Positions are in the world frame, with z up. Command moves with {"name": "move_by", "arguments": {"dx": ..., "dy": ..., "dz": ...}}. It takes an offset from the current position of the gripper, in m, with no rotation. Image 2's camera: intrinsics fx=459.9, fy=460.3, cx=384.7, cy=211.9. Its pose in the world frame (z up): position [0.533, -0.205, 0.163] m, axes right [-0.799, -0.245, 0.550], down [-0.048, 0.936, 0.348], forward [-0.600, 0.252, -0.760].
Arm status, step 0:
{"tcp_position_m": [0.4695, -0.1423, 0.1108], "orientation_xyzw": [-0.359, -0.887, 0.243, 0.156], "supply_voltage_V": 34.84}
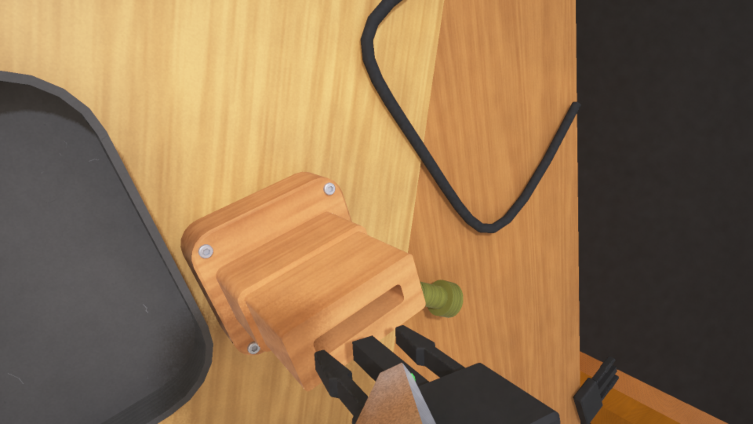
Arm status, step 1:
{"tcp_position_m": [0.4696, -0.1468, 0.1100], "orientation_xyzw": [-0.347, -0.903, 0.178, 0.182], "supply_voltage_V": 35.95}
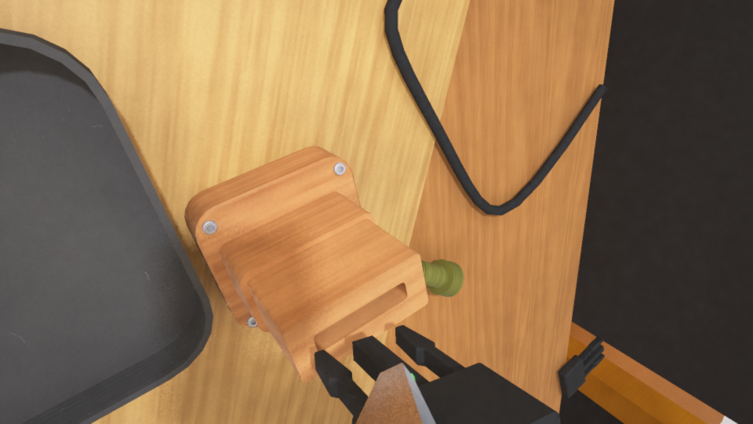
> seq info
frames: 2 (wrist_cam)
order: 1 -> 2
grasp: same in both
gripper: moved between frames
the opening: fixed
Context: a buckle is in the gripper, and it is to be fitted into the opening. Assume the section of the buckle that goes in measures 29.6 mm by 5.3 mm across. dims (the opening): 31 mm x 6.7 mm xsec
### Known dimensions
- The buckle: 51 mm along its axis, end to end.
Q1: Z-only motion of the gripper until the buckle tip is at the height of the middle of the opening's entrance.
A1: {"name": "move_by", "arguments": {"dx": 0.0000, "dy": 0.0000, "dz": -0.0093}}
